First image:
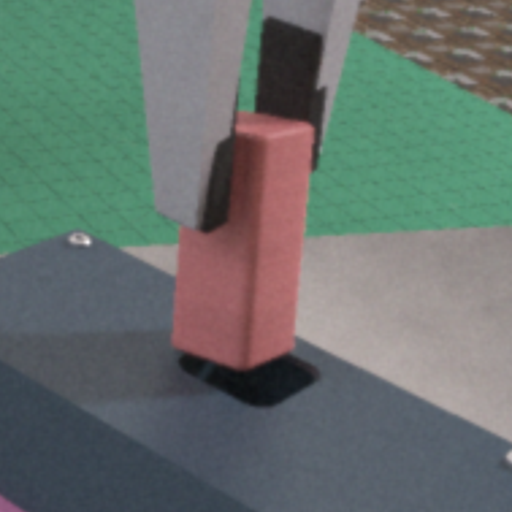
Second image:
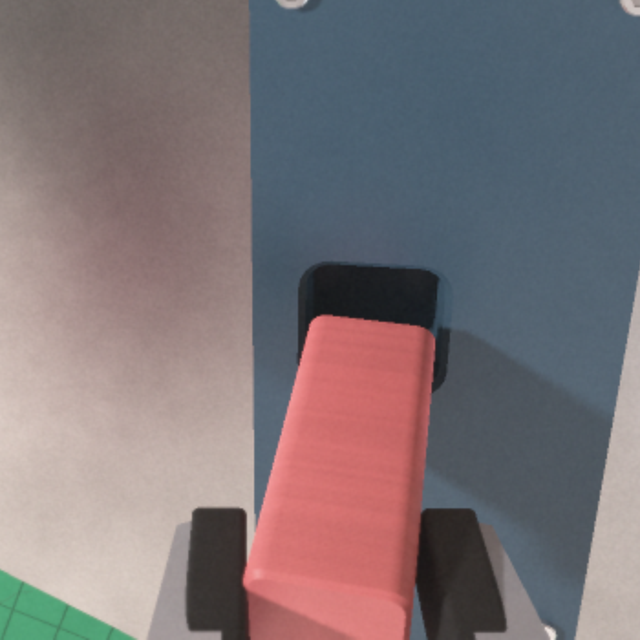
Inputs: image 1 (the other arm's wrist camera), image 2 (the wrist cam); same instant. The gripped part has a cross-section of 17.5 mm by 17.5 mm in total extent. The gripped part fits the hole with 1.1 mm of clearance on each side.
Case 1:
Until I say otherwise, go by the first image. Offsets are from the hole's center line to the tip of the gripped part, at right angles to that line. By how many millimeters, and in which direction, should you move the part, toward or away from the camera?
2 mm toward the camera
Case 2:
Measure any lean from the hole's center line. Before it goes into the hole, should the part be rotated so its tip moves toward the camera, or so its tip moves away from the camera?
It should be rotated so its tip moves away from the camera.
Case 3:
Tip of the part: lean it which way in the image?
Left
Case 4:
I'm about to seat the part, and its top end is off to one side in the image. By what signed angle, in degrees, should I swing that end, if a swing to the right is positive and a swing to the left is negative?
5.6°
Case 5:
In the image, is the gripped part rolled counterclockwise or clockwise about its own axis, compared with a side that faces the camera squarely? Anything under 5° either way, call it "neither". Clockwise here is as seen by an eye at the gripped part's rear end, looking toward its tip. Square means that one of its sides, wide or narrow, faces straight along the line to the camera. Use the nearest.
clockwise
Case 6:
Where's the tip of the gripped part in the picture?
(232, 348)
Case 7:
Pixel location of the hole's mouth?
(249, 368)
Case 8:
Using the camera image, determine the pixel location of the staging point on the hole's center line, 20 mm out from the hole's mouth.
(267, 271)
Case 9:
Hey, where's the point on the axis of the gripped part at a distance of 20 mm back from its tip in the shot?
(240, 244)
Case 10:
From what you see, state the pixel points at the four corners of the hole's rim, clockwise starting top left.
(175, 362), (238, 330), (323, 373), (261, 409)
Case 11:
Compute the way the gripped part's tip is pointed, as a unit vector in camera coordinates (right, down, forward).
[-0.04, 0.95, 0.30]
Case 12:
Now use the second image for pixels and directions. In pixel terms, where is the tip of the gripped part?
(370, 365)
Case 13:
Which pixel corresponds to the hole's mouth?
(373, 330)
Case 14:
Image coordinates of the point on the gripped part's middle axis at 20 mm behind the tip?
(352, 472)
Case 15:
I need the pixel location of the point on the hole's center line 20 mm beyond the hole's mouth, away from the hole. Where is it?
(369, 414)
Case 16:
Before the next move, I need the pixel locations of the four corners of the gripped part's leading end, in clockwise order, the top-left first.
(314, 314), (432, 328), (423, 413), (314, 398)
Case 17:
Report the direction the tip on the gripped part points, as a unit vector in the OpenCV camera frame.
[0.22, -0.53, 0.82]
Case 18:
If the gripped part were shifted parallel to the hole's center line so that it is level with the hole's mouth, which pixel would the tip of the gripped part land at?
(370, 357)
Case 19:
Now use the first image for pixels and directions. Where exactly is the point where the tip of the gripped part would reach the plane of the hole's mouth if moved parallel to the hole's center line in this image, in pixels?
(230, 357)
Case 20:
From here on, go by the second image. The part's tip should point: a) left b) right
a
